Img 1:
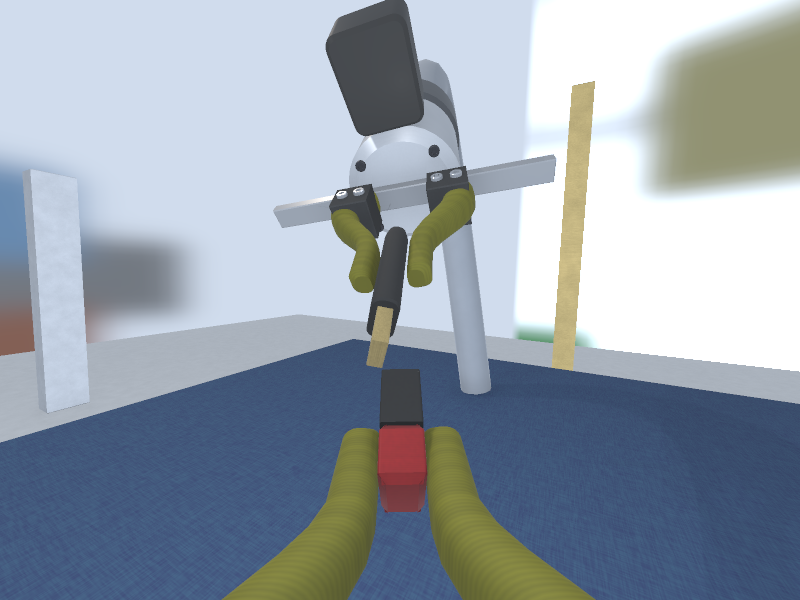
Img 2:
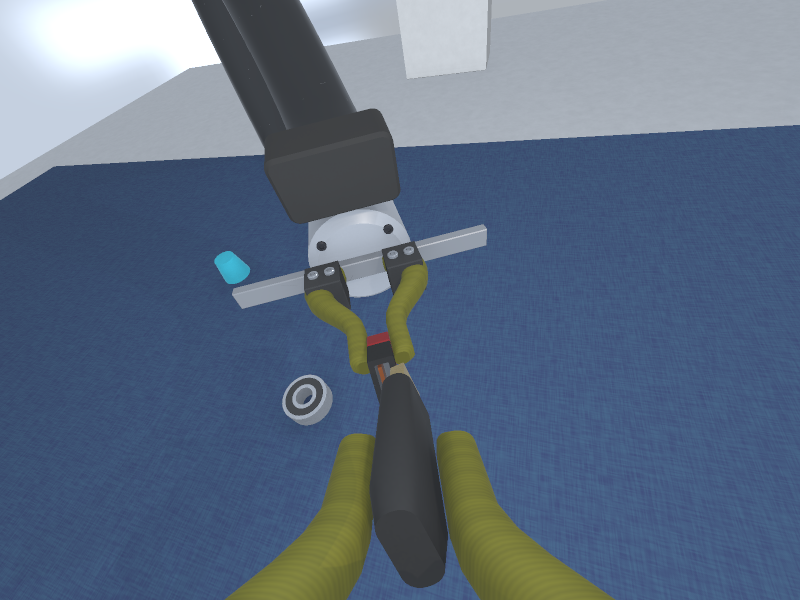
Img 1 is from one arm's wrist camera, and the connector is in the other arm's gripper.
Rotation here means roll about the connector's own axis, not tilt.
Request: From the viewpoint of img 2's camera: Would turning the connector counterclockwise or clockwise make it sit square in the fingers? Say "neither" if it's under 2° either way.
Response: clockwise
